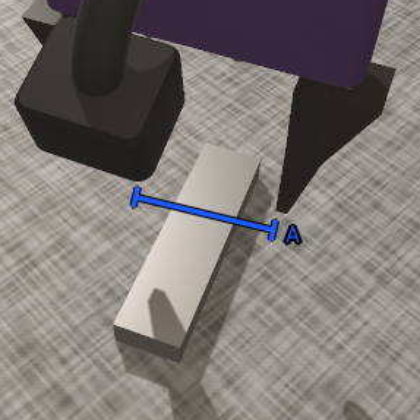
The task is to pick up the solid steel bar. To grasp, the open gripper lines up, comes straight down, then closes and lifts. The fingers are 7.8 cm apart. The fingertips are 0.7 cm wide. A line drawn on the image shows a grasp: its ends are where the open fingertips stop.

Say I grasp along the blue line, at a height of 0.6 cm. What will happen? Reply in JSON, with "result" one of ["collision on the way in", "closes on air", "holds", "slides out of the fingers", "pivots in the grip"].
{"result": "holds"}
